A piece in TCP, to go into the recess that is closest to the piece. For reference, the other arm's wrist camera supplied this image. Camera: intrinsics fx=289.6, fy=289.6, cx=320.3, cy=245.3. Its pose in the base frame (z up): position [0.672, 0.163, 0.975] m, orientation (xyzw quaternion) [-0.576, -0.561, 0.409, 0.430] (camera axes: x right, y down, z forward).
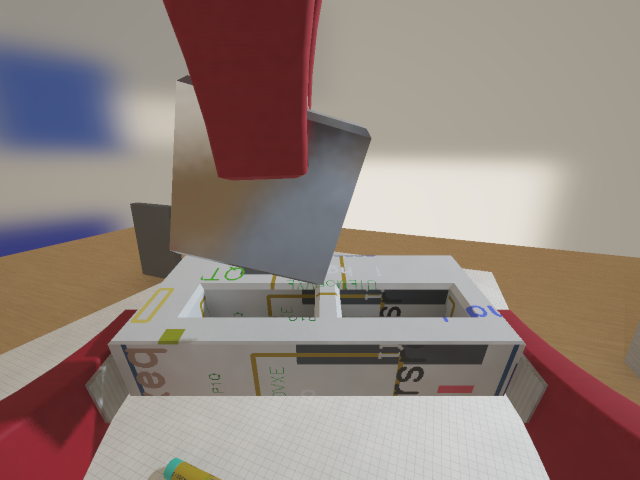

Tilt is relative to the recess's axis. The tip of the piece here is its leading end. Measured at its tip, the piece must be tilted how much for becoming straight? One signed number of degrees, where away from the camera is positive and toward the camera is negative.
-5°
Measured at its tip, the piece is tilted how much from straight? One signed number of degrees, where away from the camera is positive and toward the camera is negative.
+5°
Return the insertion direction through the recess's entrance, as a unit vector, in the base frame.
[-0.16, 0.02, -0.99]
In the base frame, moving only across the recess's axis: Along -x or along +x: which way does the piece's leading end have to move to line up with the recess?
-x
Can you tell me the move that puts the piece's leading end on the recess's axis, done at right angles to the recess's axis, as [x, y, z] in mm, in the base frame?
[-8.8, -2.8, 1.4]
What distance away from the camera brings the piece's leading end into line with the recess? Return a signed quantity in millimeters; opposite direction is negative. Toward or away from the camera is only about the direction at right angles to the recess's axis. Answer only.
+9.4
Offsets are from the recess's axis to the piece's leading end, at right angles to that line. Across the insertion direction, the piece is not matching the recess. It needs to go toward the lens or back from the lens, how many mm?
Back from the lens, 9.4 mm.
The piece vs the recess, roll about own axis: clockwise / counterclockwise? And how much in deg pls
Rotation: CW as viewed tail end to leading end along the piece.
0°
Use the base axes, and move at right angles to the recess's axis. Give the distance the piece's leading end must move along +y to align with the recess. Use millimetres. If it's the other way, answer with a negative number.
-2.8
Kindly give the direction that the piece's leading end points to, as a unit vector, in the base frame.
[-0.17, -0.25, -0.95]
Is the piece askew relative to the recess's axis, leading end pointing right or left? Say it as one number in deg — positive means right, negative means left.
-15
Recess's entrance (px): [254, 298]
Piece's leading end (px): [253, 259]
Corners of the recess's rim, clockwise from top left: [203, 285], [315, 285], [314, 313], [185, 313]
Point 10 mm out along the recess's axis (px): [250, 262]
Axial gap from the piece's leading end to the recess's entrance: 15.7 mm
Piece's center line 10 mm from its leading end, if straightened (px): [247, 209]
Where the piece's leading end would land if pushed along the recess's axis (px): [260, 324]
